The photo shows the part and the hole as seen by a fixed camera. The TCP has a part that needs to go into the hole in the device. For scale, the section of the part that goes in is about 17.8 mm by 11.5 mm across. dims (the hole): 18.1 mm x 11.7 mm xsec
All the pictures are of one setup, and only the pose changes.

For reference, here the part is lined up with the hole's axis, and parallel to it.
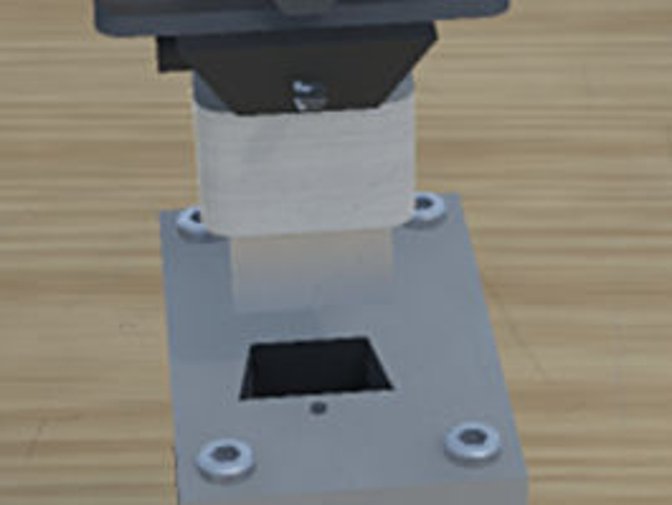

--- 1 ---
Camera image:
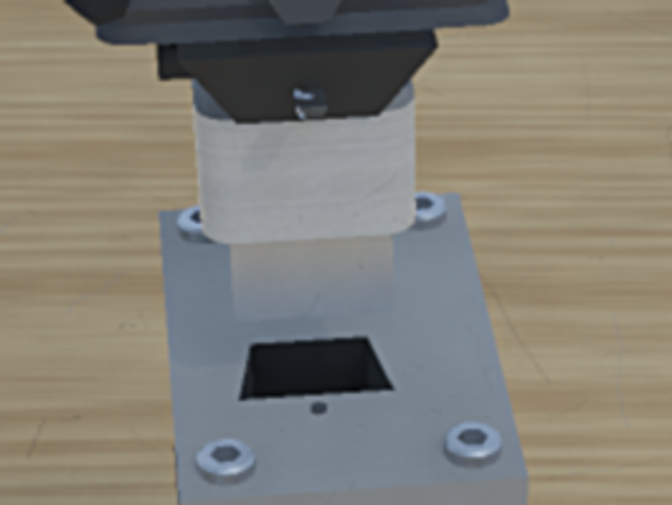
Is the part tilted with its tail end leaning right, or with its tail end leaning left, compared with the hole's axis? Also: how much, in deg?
0 degrees

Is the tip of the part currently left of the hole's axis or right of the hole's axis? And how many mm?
0.0 mm
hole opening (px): (312, 367)
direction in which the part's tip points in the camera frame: [0.01, 0.74, 0.67]

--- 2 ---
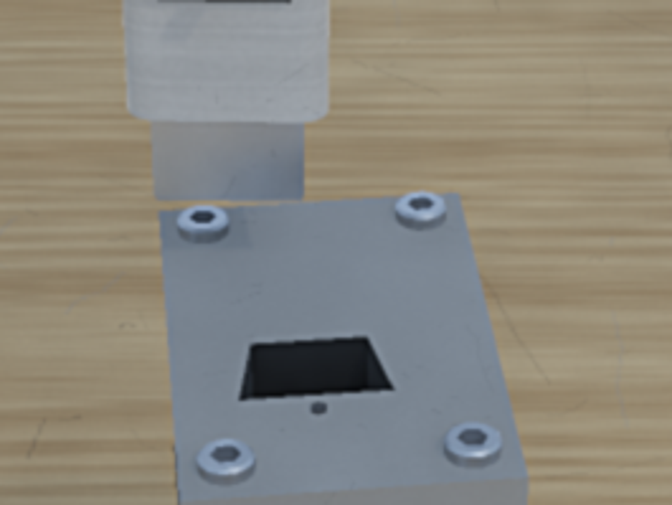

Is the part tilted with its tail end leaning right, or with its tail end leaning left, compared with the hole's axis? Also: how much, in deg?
right, 2 degrees

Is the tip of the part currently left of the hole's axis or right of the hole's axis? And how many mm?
left, 8.7 mm
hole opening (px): (312, 367)
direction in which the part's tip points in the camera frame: [-0.02, 0.79, 0.62]

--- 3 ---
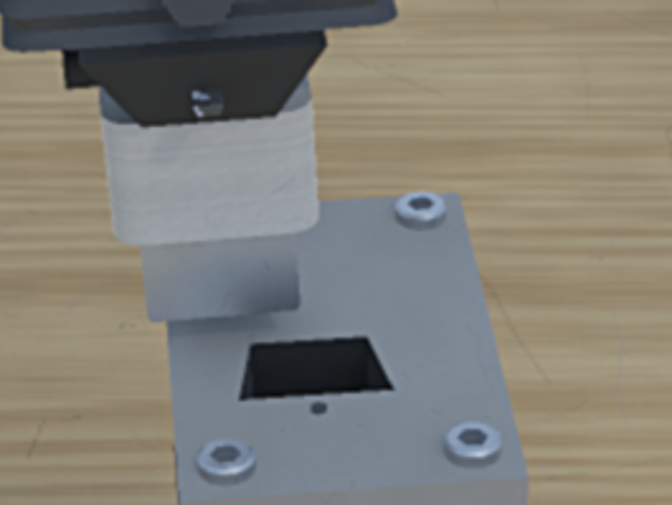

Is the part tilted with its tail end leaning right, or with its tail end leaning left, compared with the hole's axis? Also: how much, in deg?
left, 1 degree

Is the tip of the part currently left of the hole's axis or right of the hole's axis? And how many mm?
left, 10.3 mm
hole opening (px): (312, 367)
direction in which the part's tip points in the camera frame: [0.03, 0.77, 0.64]

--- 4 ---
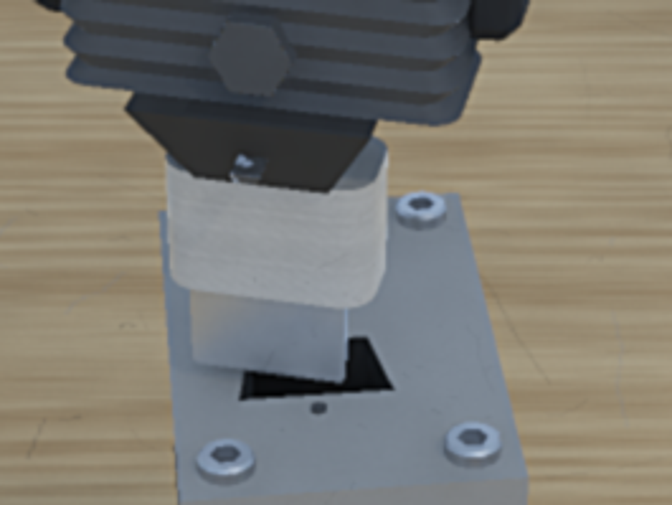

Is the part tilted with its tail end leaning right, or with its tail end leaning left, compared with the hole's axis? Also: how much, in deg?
right, 1 degree

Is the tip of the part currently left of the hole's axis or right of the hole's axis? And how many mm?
left, 3.7 mm
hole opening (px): (312, 367)
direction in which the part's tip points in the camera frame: [-0.02, 0.74, 0.68]

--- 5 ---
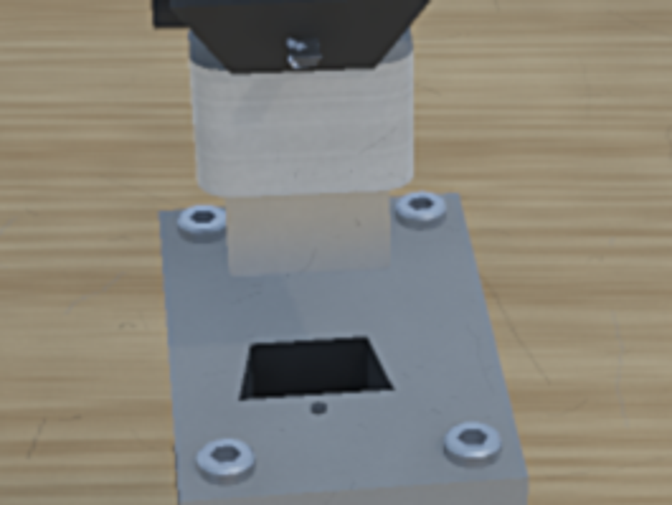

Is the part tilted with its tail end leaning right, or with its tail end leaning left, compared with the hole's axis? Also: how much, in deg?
0 degrees

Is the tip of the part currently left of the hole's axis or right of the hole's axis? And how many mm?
left, 0.1 mm
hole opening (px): (312, 367)
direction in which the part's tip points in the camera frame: [0.01, 0.74, 0.67]
